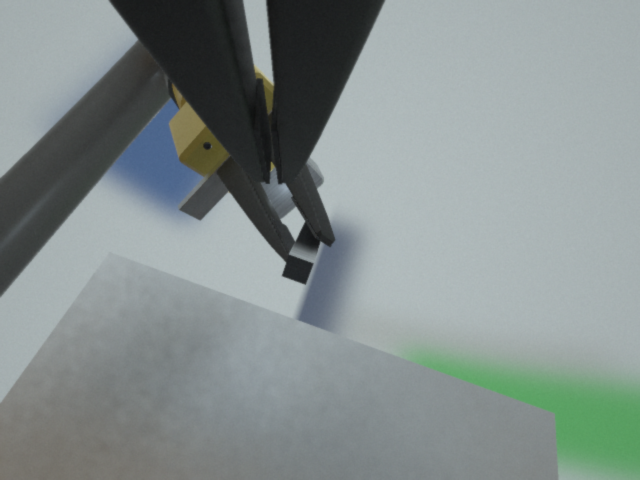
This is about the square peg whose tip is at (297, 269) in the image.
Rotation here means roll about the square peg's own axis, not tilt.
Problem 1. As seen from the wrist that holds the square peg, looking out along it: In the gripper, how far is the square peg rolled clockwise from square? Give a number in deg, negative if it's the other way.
27
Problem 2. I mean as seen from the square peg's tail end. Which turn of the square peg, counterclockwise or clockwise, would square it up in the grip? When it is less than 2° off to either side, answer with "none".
counterclockwise
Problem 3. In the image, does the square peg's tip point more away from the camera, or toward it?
toward
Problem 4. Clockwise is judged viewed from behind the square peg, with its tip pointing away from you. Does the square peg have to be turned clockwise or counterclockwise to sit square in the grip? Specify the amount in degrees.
counterclockwise, 27°
